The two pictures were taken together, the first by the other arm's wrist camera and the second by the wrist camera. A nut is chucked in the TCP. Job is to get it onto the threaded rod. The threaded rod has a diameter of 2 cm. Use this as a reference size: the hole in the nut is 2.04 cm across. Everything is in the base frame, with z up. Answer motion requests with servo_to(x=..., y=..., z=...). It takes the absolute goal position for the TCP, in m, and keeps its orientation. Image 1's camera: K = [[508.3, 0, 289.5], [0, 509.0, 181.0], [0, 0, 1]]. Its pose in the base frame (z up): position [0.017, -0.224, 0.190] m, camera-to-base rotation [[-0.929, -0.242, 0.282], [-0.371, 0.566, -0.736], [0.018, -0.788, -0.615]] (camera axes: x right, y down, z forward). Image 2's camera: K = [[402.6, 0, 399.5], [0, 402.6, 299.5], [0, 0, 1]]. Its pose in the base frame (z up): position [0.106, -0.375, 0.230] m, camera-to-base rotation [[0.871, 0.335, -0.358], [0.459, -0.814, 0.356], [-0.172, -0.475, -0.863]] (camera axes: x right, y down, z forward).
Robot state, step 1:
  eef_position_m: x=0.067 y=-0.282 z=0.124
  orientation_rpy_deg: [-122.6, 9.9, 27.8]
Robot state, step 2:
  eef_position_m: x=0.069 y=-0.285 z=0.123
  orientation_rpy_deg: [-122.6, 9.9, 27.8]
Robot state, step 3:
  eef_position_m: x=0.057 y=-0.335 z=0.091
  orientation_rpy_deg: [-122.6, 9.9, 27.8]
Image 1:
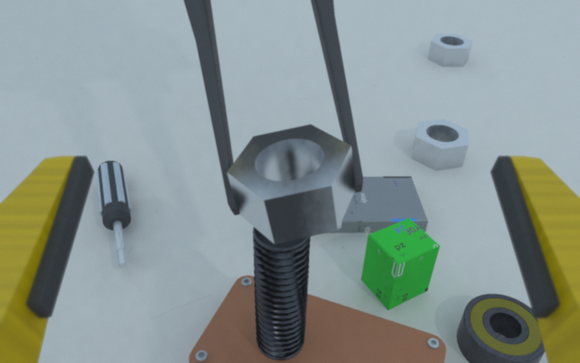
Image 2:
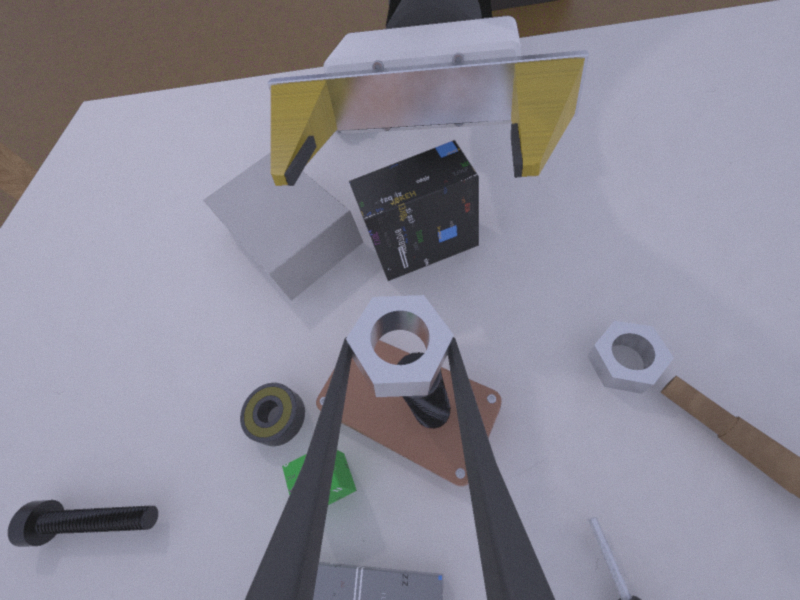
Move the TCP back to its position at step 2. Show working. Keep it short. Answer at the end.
Now at x=0.057 y=-0.335 z=0.091
Move by x=0.012 y=0.050 z=0.032
x: 0.057 + 0.012 = 0.069
y: -0.335 + 0.050 = -0.285
z: 0.091 + 0.032 = 0.123
Answer: servo_to(x=0.069, y=-0.285, z=0.123)

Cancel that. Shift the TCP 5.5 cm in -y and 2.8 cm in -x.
servo_to(x=0.029, y=-0.390, z=0.091)

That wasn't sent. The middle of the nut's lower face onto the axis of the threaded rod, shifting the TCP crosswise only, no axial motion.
servo_to(x=0.063, y=-0.336, z=0.091)
